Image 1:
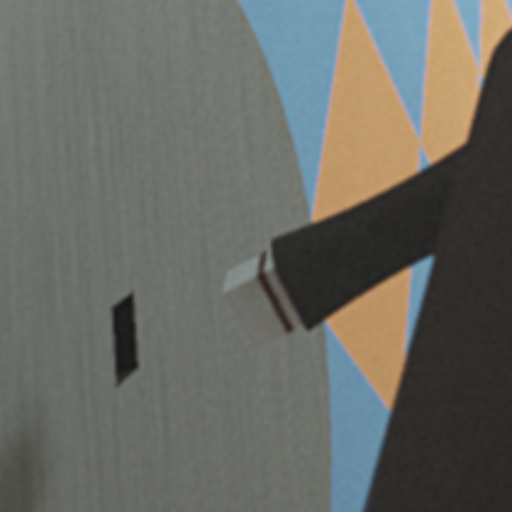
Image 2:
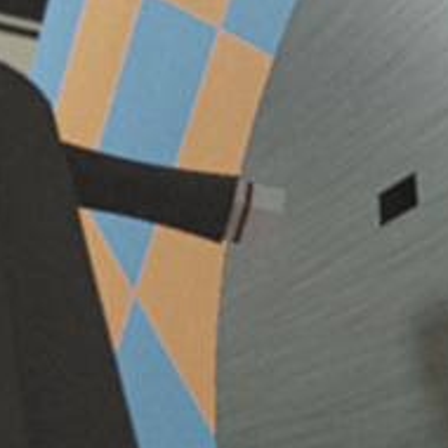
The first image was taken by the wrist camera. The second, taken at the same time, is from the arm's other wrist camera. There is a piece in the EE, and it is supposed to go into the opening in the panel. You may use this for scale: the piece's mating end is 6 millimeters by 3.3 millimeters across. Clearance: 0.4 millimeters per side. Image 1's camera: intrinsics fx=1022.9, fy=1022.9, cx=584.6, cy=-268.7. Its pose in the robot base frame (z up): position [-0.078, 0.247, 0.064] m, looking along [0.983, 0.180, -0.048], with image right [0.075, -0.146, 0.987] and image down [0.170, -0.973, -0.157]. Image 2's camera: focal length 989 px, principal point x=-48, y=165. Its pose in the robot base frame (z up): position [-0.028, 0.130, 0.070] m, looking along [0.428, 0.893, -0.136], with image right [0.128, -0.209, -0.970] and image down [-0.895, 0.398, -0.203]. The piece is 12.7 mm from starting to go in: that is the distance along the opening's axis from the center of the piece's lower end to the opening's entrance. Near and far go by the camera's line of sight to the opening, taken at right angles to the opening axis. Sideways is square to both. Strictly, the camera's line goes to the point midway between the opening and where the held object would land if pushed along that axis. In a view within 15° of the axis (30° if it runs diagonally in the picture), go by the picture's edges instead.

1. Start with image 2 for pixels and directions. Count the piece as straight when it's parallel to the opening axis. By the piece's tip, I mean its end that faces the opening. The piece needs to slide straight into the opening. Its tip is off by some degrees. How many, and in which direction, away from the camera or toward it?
20 degrees, toward the camera.

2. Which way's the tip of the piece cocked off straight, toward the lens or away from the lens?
Toward

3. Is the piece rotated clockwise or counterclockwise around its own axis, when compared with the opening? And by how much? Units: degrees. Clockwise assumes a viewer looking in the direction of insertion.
counterclockwise, 18°

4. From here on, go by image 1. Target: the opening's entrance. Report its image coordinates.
x=125, y=338

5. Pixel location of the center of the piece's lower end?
x=239, y=311

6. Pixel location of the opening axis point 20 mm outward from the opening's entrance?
x=339, y=309

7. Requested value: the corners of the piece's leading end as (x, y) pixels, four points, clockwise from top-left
x=226, y=271, x=256, y=328, x=252, y=352, x=221, y=294

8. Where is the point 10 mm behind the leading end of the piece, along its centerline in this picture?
x=346, y=255

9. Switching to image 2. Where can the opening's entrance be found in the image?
x=397, y=199

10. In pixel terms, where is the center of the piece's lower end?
x=276, y=220

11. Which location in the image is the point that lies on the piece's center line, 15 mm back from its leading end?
x=134, y=189

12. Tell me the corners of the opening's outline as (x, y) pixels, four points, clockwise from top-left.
x=377, y=194, x=415, y=170, x=418, y=205, x=379, y=228

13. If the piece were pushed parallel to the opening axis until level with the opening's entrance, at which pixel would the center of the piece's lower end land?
x=387, y=243

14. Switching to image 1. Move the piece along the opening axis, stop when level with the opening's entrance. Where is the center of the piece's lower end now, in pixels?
x=98, y=330

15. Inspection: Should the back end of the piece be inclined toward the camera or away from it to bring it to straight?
The back end should be inclined 4° toward the camera.
